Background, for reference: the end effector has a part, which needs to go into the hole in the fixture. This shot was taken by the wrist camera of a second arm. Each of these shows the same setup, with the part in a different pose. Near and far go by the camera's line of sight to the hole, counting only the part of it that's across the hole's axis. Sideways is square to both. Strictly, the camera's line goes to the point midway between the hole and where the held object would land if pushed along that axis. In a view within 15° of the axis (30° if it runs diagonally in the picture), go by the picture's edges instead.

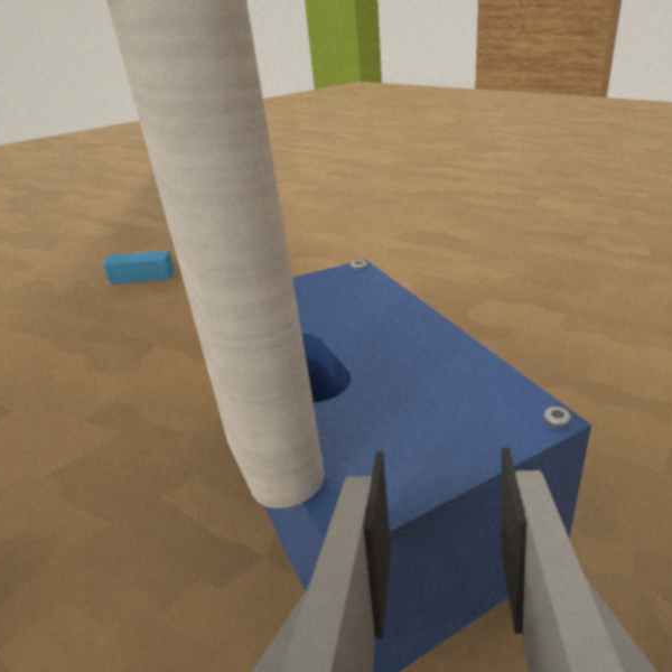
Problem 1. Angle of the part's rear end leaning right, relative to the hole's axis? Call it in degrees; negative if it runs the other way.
-0.4
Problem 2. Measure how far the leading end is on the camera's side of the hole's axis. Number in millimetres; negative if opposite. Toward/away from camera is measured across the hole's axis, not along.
32.6

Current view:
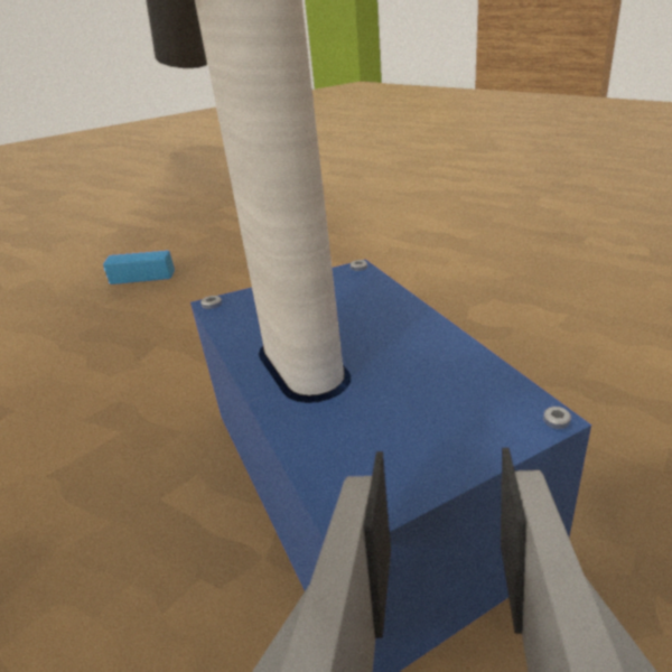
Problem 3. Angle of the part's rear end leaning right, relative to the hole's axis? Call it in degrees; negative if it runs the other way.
0.0
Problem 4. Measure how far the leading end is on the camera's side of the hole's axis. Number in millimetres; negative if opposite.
0.0

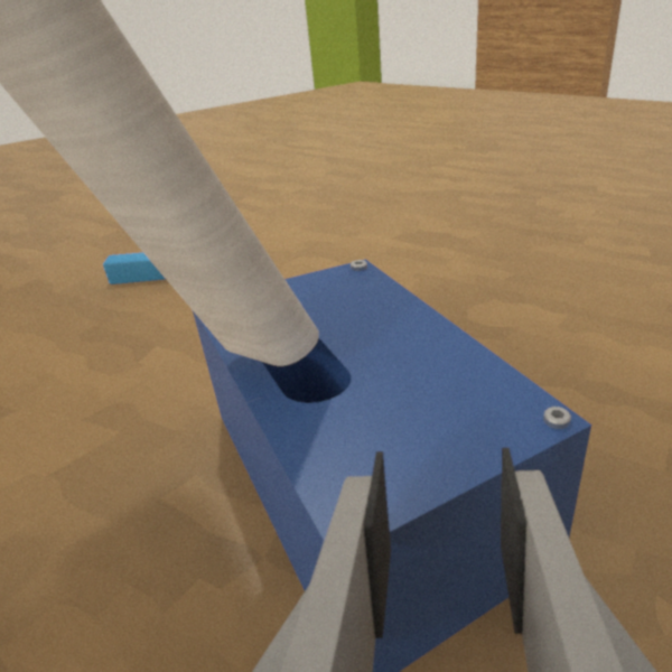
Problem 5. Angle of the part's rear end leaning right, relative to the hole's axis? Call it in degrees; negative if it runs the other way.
-21.0

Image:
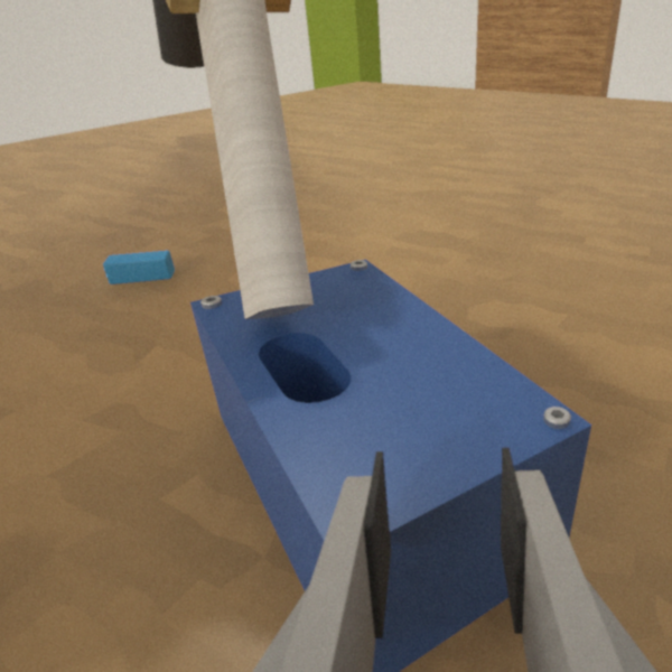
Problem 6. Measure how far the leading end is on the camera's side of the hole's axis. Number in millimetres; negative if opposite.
-14.3

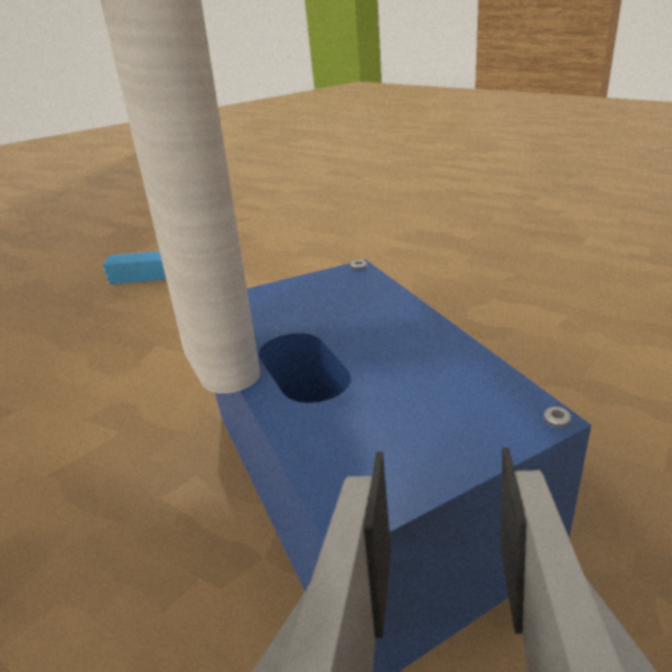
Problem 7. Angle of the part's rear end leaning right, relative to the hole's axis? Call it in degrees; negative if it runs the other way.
2.3
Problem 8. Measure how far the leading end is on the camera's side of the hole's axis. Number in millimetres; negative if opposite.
-8.6

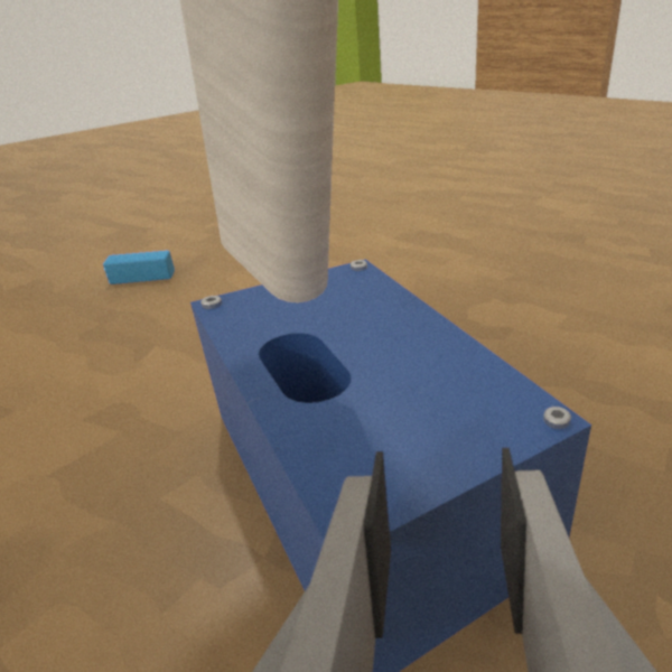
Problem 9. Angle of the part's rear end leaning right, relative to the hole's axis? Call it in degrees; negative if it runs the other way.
4.1
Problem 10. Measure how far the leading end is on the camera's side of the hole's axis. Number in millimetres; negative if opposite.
-1.9

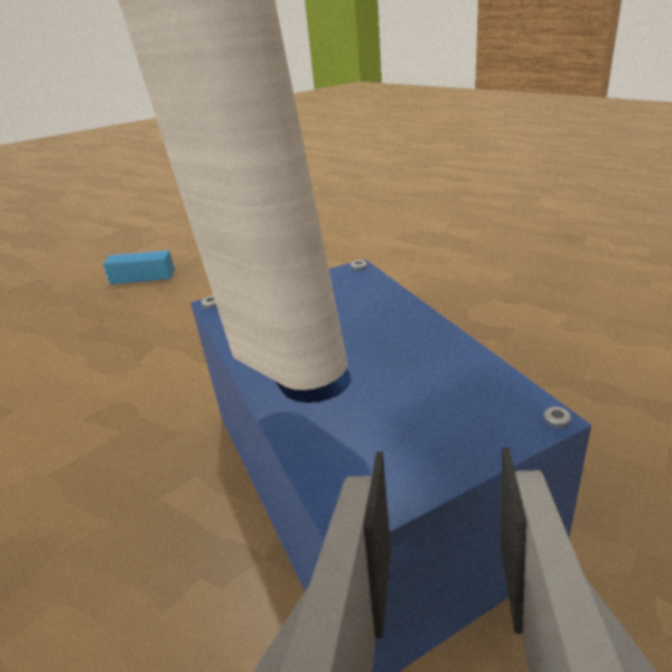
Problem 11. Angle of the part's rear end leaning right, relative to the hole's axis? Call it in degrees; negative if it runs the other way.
-4.2
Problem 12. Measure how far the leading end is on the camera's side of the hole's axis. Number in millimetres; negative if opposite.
21.3

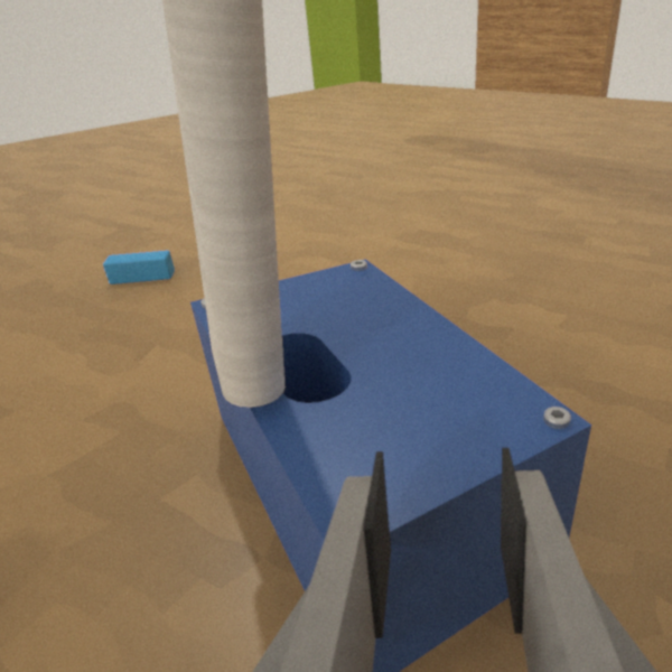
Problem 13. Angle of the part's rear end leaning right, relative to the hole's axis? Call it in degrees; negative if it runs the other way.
5.3
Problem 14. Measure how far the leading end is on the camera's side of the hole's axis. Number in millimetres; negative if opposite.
3.0
